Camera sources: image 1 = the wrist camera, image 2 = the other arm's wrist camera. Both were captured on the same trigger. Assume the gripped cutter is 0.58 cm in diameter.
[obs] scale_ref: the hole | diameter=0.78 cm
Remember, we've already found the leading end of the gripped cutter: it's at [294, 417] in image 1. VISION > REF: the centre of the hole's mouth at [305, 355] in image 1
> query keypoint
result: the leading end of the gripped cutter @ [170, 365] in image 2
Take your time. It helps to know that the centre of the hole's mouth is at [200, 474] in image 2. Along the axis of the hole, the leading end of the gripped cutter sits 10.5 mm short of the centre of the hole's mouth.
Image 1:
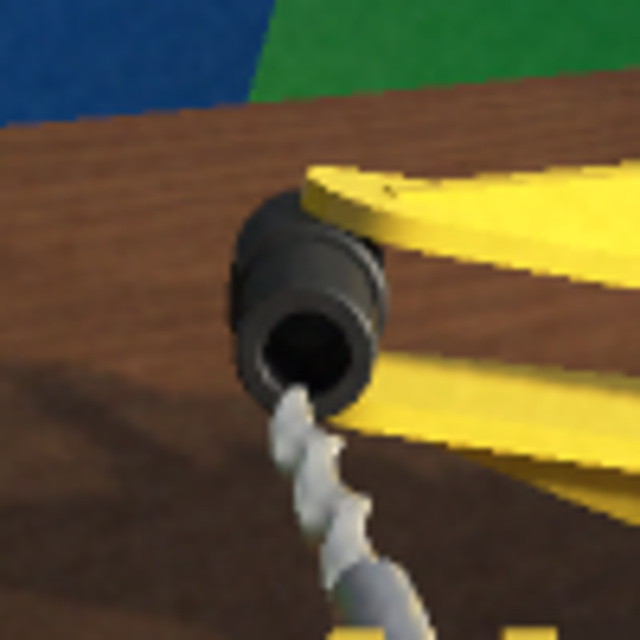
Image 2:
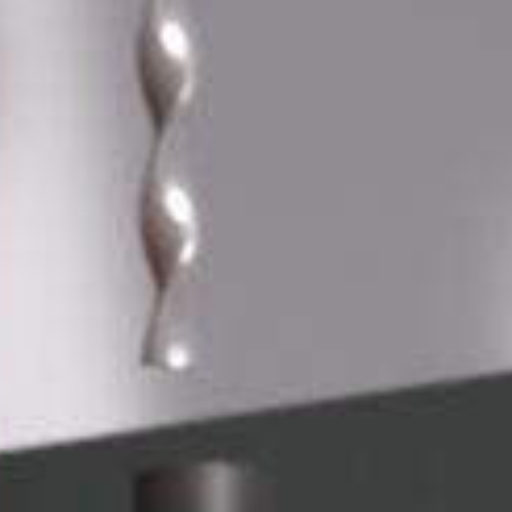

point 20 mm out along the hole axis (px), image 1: [303, 415]
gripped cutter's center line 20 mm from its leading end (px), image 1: [328, 497]
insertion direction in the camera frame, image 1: [-0.02, -0.36, 0.93]
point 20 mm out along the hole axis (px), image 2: [201, 268]
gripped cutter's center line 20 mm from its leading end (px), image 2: [168, 151]
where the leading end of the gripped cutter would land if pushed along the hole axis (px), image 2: [169, 474]
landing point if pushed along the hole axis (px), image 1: [295, 385]

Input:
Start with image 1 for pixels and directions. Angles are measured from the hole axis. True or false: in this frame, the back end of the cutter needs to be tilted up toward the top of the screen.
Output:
True

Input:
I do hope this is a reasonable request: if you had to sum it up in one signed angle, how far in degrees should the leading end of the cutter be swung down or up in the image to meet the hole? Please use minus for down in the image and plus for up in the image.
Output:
-3°

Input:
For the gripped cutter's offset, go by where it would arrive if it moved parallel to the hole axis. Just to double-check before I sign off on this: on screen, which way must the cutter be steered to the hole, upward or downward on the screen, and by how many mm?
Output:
Upward, 2.8 mm

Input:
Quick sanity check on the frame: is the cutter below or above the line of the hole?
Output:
Below

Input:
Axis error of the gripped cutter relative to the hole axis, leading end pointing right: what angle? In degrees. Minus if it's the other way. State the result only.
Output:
-8

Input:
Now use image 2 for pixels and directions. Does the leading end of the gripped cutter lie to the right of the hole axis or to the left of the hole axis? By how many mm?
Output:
2.9 mm left

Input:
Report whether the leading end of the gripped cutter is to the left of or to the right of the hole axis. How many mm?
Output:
2.9 mm left
